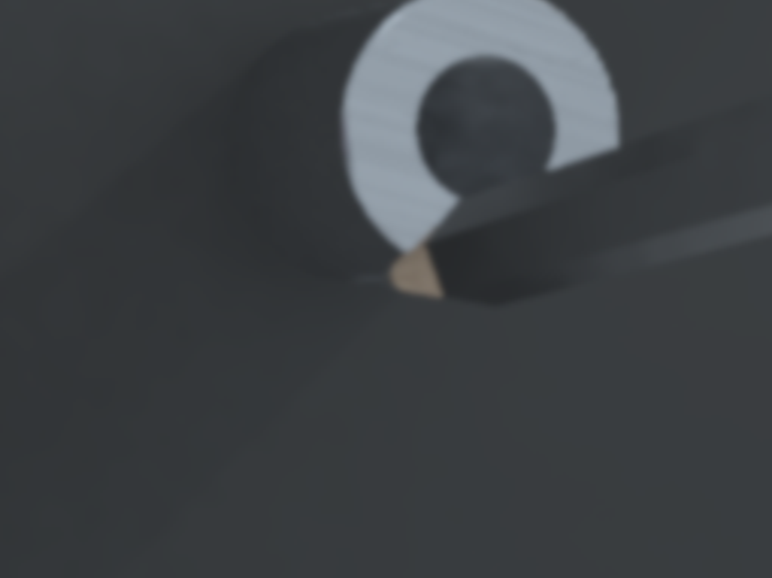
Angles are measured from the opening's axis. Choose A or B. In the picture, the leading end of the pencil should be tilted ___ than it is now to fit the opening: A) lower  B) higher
B
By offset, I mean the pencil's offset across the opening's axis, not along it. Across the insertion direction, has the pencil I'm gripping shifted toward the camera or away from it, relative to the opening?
It has shifted toward the camera.
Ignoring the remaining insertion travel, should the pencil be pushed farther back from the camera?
Yes.
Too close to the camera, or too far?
Too close.
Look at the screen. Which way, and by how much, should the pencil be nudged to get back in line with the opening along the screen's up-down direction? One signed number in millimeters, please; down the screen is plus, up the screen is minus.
-13.4 mm
